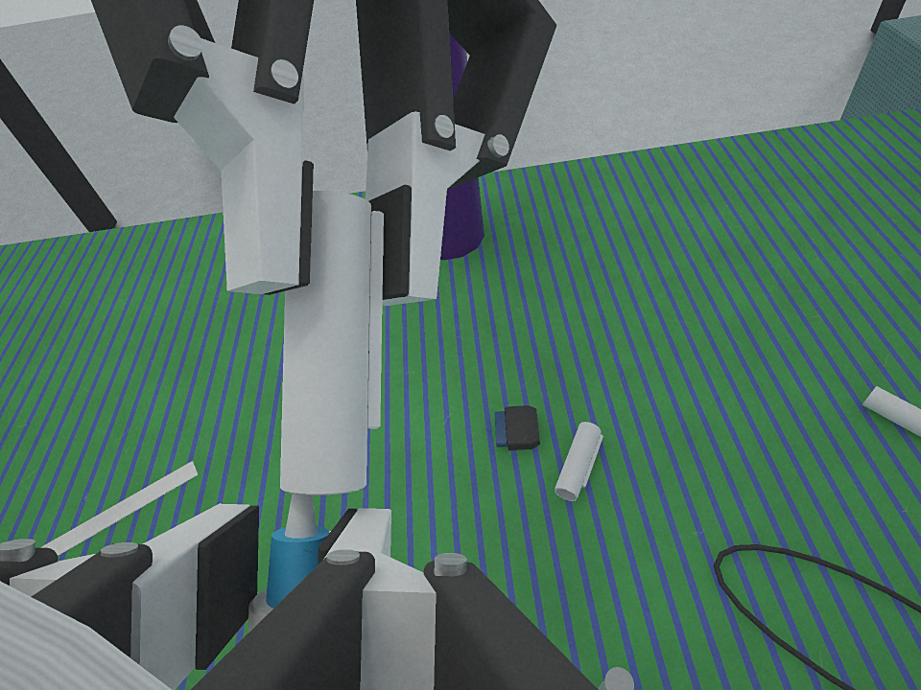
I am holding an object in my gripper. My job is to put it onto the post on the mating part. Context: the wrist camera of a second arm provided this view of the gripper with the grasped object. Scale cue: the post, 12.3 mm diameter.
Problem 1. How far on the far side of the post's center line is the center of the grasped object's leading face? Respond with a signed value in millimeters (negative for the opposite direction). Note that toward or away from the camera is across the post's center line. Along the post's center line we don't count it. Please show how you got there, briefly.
Leading end at (323, 486), post at (302, 491)
Gap along the axis ≈ 1.1 mm
Pushed straight on, it lands at (323, 492)
Its miss has a component of 2.2 px closer to the camera
Scale that way ≈ 1.15 px/mm
Offset = 2.2 / 1.15 = 1.9 mm
Final answer: -1.9
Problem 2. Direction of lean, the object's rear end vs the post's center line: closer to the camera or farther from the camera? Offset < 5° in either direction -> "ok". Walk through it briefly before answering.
If it were straight, the object would be seen about 78° from end-on
It's seen about 79° from end-on
Its rear end leans 79 - 78 = 1° farther from the camera, so its leading end points closer to the camera
Final answer: ok
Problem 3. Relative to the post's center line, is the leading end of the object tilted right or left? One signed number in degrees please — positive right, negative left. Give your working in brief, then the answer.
Leading end at (323, 486)
50 mm back along its center line: (329, 235)
If it were straight, that would be at (331, 234)
The difference has a component of 2.4 px left
At about 5.14 px/mm, that's 2.4 / 5.14 = 0.5 mm
Its rear end leans asin(0.5 / 50) = 1° that way, so its leading end points right
Final answer: +1
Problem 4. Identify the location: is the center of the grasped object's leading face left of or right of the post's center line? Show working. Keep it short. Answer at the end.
Leading end at (323, 486), post at (302, 491)
Gap along the axis ≈ 1.1 mm
Pushed straight on, it lands at (323, 492)
Its miss has a component of 21.4 px right
Scale that way ≈ 5.24 px/mm
Offset = 21.4 / 5.24 = 4.1 mm
Final answer: Right
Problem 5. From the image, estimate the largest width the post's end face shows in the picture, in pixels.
19 px
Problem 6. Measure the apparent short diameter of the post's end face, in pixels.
4 px
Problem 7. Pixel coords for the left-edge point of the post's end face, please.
(292, 491)
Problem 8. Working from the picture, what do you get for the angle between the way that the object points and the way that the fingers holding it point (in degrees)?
2°
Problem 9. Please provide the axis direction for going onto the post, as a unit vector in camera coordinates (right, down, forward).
[-0.02, 1.00, -0.03]
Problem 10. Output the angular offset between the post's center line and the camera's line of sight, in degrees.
77°
